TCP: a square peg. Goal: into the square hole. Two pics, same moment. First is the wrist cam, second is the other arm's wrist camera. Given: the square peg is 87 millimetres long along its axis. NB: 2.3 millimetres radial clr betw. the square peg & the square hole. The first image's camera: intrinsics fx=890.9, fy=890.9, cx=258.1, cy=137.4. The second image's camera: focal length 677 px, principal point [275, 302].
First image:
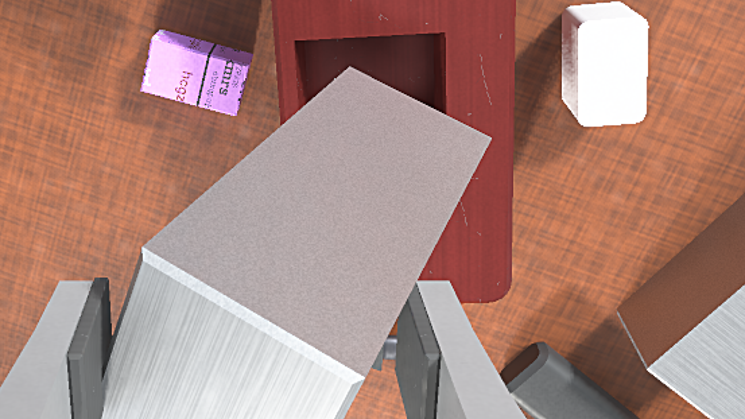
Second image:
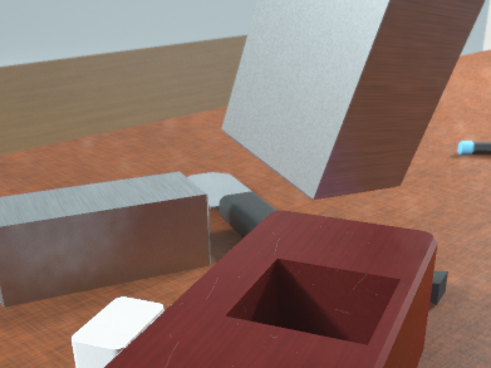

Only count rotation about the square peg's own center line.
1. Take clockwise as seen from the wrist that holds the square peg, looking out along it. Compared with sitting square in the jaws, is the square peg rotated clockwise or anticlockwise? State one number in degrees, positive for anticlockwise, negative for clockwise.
-20.1

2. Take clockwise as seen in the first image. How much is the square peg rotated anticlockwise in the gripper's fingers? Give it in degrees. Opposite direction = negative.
-20.1

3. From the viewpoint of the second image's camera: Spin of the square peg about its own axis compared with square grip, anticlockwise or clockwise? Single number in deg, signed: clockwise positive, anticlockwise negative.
20.1
